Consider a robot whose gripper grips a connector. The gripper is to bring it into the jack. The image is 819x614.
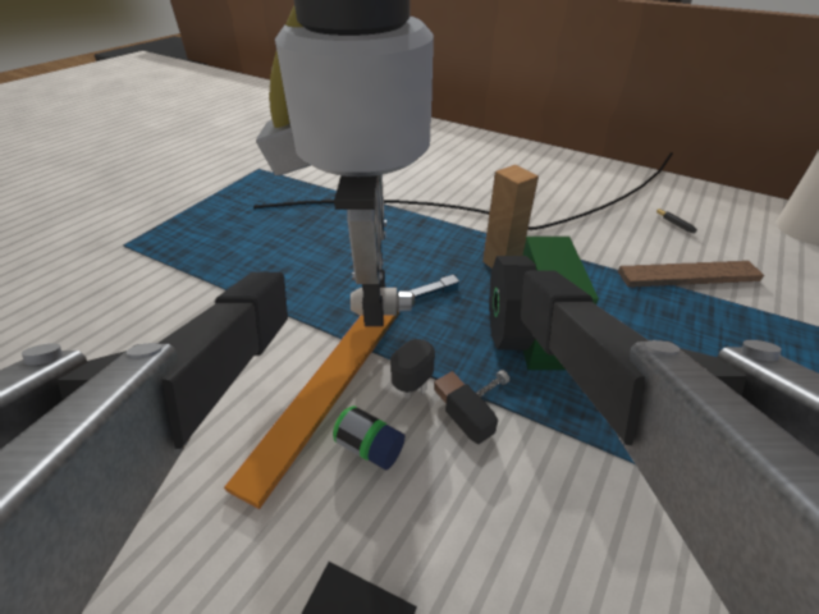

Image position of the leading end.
(414, 301)
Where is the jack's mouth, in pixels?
(496, 302)
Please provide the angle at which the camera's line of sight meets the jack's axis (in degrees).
79
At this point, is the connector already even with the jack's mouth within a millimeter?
No
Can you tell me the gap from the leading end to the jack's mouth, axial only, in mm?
62.3
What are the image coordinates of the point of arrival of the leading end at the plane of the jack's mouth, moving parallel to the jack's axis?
(495, 302)
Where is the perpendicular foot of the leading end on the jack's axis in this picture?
(414, 302)
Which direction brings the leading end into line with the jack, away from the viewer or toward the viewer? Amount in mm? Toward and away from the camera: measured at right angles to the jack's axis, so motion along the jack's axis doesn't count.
Hard to tell from this view: somewhere between 20.0 mm toward and 2.0 mm away. A closer look or another angle would help.
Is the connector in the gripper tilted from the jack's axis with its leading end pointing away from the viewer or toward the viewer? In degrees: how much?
0°
